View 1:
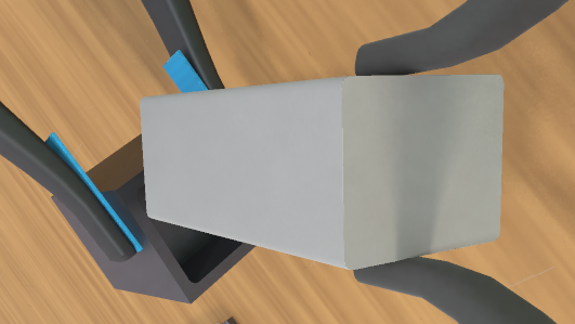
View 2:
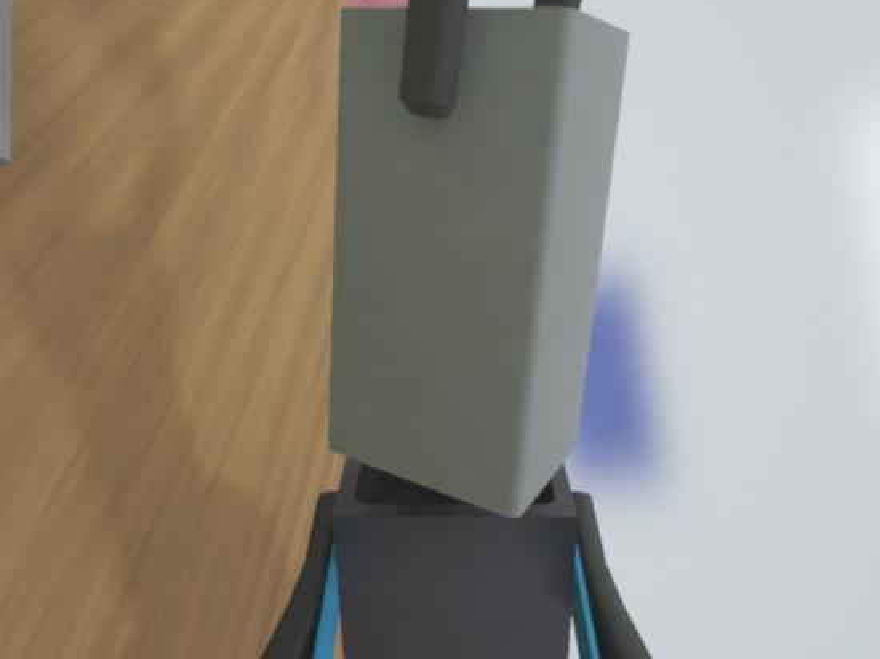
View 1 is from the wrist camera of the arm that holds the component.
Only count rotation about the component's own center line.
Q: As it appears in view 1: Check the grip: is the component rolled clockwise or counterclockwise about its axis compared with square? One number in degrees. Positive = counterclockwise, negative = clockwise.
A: 4
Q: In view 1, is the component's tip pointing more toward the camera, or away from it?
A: Away
